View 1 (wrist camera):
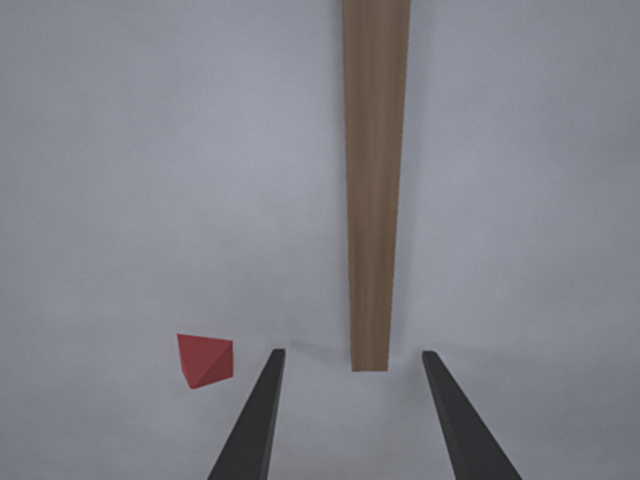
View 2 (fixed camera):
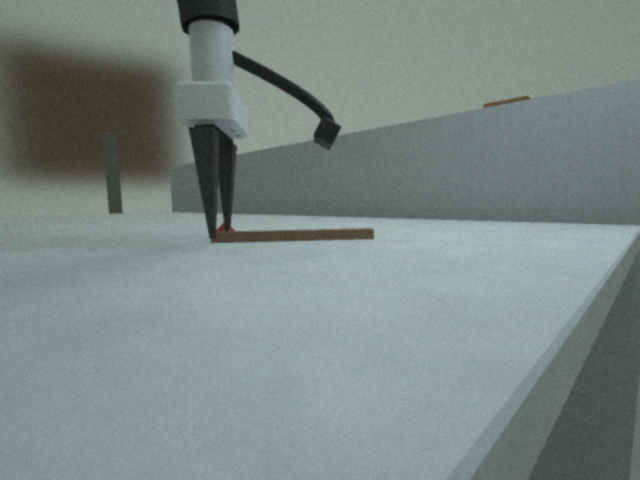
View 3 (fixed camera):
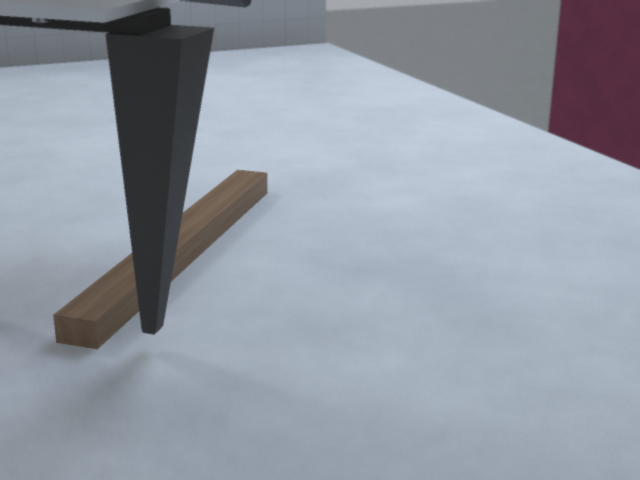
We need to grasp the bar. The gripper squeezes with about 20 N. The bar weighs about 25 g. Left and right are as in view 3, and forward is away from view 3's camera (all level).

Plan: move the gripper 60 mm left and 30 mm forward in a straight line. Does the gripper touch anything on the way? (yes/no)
yes
